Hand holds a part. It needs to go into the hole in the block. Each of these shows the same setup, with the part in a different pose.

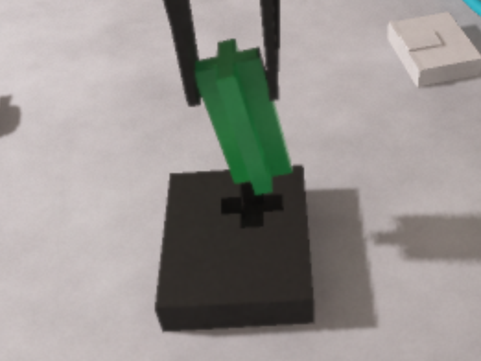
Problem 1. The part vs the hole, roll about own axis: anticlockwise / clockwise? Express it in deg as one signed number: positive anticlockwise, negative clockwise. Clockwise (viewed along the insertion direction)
1.3

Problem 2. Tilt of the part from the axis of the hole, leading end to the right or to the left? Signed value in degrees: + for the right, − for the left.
8.7
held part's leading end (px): (263, 173)
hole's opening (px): (252, 204)
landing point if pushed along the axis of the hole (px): (267, 210)

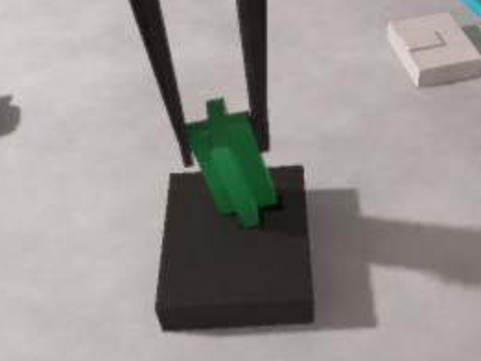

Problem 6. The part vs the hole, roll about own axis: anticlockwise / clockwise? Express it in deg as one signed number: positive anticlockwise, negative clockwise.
4.6

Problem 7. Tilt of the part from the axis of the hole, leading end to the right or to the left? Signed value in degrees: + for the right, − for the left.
7.5

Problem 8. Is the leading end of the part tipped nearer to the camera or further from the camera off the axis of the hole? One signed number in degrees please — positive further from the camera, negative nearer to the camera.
11.9
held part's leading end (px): (248, 203)
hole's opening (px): (252, 204)
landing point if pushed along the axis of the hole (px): (249, 207)

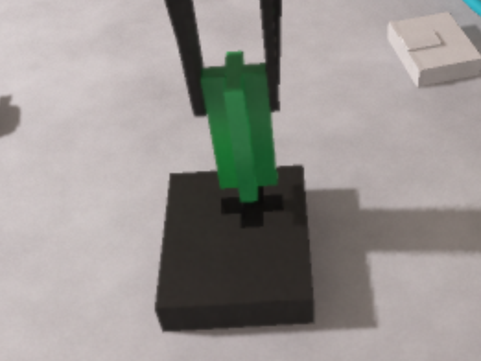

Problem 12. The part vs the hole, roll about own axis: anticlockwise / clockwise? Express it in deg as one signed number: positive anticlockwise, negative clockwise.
0.0

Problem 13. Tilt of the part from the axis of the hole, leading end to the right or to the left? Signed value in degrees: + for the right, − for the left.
0.0

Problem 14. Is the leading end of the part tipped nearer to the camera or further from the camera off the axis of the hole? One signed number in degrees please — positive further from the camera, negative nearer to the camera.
0.0
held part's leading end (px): (249, 182)
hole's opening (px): (252, 204)
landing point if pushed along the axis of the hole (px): (252, 204)

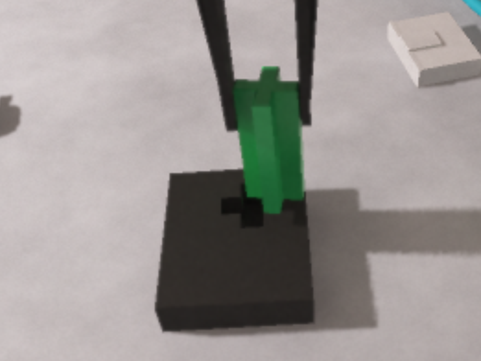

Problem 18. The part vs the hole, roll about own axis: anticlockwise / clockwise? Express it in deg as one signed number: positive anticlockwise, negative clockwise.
-9.5

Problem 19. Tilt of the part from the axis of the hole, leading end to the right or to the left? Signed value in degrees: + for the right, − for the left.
0.0

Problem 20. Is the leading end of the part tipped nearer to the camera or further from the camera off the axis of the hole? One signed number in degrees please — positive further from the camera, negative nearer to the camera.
0.0
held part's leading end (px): (276, 194)
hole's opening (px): (252, 204)
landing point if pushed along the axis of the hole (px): (277, 205)

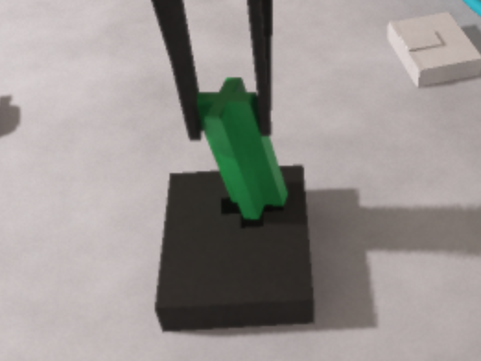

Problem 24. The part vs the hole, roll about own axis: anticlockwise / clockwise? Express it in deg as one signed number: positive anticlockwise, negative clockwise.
-18.8

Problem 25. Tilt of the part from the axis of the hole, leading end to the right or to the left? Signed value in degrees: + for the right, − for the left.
9.3
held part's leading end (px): (260, 199)
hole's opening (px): (252, 204)
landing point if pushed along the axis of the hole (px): (260, 202)

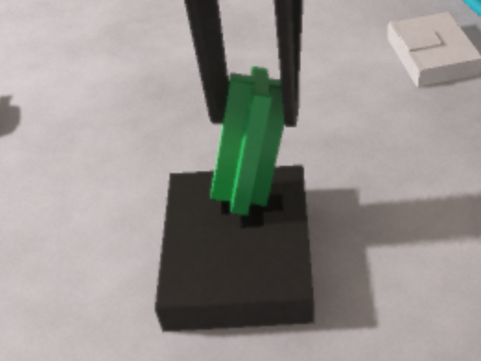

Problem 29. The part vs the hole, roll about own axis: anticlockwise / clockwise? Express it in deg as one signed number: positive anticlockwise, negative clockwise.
1.8

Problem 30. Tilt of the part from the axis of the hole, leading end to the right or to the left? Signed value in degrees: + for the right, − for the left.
-15.9

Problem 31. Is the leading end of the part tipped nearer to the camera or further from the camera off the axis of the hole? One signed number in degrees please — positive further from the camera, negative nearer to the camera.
-8.2
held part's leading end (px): (238, 198)
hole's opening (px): (252, 204)
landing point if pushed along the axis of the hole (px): (239, 204)

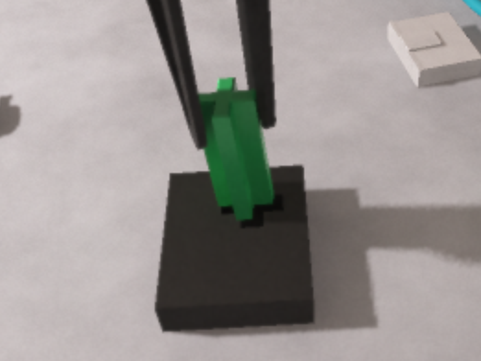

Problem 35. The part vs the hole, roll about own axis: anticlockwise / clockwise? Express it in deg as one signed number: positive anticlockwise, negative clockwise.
-4.2

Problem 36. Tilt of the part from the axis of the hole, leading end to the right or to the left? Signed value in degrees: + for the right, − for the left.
3.0

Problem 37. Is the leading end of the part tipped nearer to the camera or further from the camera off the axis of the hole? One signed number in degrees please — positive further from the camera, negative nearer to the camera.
-0.4
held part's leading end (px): (246, 200)
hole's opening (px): (252, 204)
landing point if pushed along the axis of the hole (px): (246, 201)

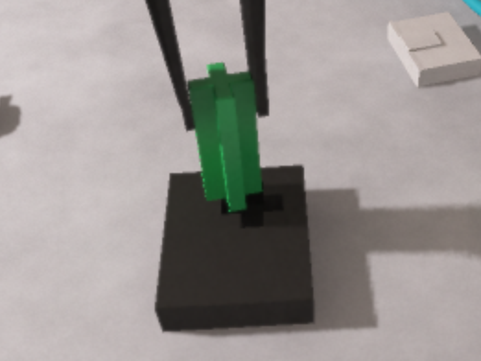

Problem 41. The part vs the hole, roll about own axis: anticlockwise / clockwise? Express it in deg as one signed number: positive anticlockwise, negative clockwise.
10.6

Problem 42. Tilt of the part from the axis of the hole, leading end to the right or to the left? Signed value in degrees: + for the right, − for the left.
-1.7

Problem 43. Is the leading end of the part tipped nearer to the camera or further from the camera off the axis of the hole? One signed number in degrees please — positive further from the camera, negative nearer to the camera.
-1.9
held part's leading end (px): (233, 192)
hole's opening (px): (252, 204)
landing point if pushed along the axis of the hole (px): (235, 205)
